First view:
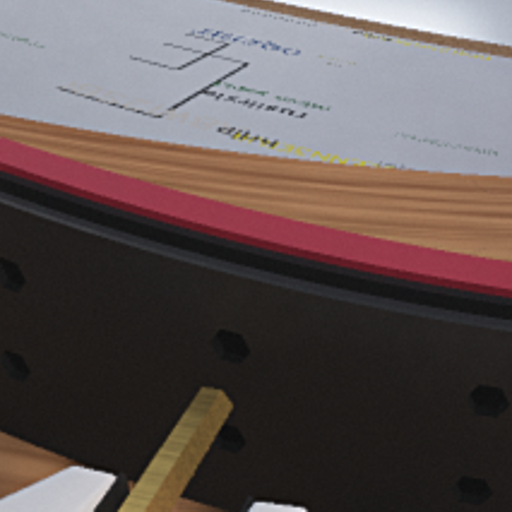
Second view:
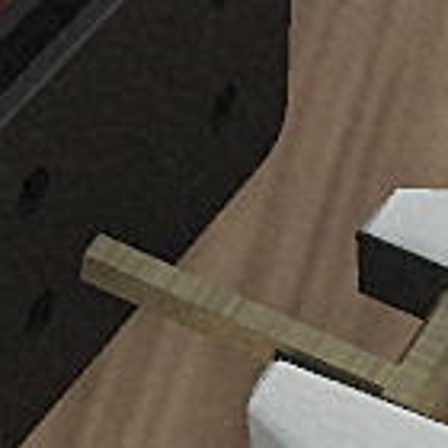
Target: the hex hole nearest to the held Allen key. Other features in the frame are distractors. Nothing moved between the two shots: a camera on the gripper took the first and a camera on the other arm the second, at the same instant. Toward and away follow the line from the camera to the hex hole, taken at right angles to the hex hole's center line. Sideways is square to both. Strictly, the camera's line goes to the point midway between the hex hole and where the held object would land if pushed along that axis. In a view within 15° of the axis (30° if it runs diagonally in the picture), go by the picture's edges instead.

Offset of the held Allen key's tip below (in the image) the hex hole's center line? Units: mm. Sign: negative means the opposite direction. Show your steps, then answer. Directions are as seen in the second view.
Leading end at (92, 257), hex hole at (32, 193)
Gap along the axis ≈ 6.3 mm
Pushed straight in, it lands at (36, 232)
Its miss has a component of 34.4 px toward the bottom of the picture
Scale that way ≈ 10.62 px/mm
Offset = 34.4 / 10.62 = 3.2 mm
So: 3.2
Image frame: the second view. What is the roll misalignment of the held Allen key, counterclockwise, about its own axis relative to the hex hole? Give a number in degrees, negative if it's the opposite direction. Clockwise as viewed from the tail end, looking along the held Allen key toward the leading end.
9
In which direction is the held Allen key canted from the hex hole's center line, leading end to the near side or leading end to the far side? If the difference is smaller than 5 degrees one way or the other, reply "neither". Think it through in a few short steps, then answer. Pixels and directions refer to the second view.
Leading end at (92, 257)
30 mm back along its center line: (369, 381)
If it were straight, that would be at (370, 380)
The difference has a component of 0.1 px to the near side
At about 3.24 px/mm, that's 0.1 / 3.24 = 0.0 mm
Its tail end leans asin(0.0 / 30) = 0° that way
So: neither
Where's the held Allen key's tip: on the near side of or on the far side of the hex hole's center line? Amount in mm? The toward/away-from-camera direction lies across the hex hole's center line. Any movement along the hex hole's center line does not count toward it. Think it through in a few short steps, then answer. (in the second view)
The second view: leading end at (92, 257), hex hole at (32, 193)
The first view: leading end at (215, 401), hex hole at (230, 346)
Let g be the gap along the axis, d the offset away from the second view's camera, and s the offset downward in the second view
s ≈ 3.2 mm
In the second view it looks 7.5 mm out along the axis: 0.91 g + 0.42 d = 7.5
In the first view it looks 2.3 mm across the axis (right is positive): 0.9 d - 0.44 s = 2.3
Solving: g = 6.3 mm, d = 4.1 mm
So: 4.1 mm to the far side
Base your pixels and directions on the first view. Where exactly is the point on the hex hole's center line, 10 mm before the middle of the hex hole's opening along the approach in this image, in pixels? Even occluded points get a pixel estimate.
(205, 384)
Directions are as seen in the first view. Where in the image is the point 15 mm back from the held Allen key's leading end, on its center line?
(174, 465)
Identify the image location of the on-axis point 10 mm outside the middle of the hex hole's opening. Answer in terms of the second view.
(123, 233)
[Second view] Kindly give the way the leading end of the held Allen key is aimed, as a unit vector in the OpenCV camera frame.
[-0.85, -0.40, 0.33]
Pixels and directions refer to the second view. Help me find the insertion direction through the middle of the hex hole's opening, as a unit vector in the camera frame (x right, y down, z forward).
[-0.86, -0.40, 0.33]
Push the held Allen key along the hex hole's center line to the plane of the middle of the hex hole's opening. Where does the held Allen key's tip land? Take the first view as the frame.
(230, 377)
